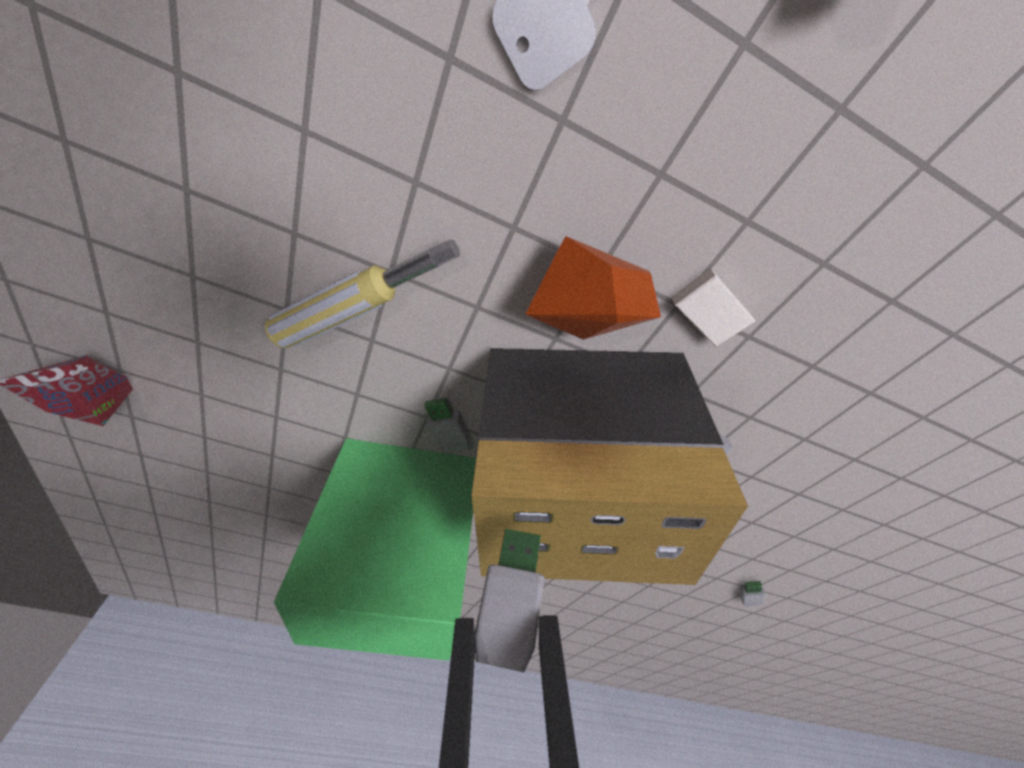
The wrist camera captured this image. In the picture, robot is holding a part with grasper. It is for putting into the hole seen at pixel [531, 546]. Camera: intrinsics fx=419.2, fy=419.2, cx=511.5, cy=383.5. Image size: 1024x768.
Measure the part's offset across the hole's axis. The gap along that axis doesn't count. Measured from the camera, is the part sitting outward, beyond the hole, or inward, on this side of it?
Inward
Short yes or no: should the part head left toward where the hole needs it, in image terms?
No
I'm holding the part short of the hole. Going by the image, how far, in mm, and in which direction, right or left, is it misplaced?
3.0 mm, left
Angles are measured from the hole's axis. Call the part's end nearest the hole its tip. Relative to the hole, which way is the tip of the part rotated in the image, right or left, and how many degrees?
Right, 9 degrees
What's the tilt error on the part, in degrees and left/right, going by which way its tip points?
9° right
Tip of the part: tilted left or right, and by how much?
Right by 9°
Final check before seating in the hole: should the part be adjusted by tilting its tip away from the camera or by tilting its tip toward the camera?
It should be adjusted by tilting its tip 14° away from the camera.
